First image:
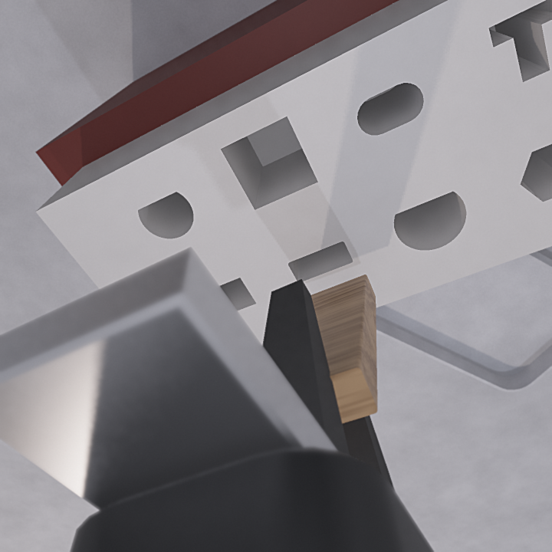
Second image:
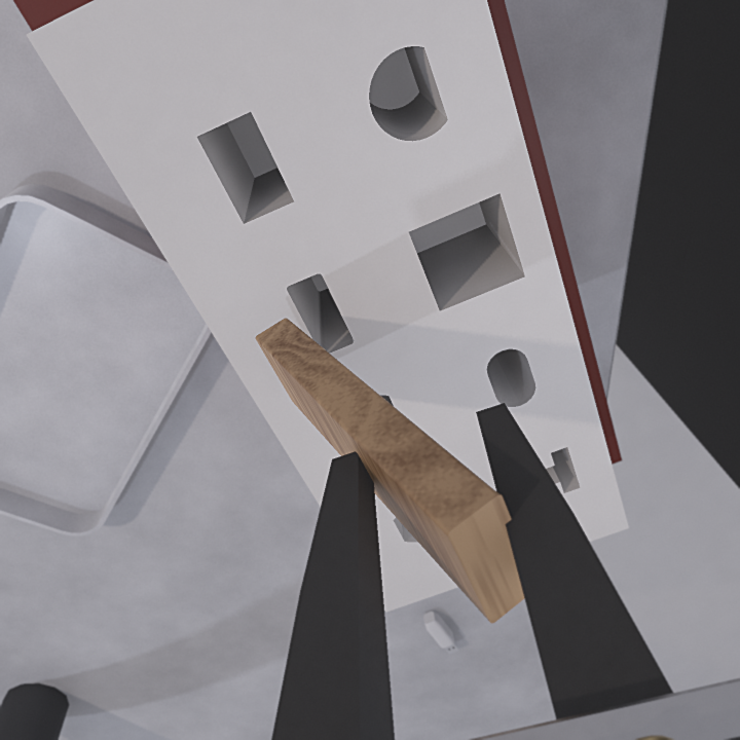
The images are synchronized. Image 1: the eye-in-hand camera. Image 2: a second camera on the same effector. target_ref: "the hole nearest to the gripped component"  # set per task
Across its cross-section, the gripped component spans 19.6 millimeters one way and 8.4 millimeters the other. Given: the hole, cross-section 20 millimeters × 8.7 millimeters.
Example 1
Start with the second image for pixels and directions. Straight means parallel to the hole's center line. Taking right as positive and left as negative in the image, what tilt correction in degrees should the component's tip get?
21°

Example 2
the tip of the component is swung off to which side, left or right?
left

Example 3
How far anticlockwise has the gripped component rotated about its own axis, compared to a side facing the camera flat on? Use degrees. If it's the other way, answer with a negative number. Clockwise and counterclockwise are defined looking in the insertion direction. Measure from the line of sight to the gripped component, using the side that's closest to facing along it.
-14

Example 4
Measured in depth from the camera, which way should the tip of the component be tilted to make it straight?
Toward the camera

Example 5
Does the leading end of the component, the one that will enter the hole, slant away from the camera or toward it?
away

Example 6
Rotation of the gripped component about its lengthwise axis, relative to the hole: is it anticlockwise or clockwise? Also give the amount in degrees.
0°

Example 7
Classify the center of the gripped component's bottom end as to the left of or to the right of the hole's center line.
left

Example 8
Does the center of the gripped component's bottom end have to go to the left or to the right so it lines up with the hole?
right

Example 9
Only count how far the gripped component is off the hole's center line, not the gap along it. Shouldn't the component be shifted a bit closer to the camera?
Yes

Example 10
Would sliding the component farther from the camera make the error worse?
Yes
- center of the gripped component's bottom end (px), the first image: (342, 296)
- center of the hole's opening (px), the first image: (320, 262)
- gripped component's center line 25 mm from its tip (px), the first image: (336, 319)
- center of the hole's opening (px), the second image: (321, 315)
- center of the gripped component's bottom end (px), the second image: (290, 361)
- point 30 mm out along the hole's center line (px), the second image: (325, 384)
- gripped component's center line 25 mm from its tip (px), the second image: (334, 404)
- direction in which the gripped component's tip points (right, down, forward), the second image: [-0.45, -0.35, 0.82]
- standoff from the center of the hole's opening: 9.3 mm
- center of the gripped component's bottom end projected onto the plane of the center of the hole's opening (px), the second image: (290, 341)
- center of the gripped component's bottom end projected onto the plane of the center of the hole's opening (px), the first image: (340, 280)

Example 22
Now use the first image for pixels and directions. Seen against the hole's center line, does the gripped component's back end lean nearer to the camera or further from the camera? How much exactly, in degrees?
22° nearer

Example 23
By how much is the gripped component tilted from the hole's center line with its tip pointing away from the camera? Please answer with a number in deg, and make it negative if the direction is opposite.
22

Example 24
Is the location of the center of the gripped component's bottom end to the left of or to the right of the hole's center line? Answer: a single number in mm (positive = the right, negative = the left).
6.1

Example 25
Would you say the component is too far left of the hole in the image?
No
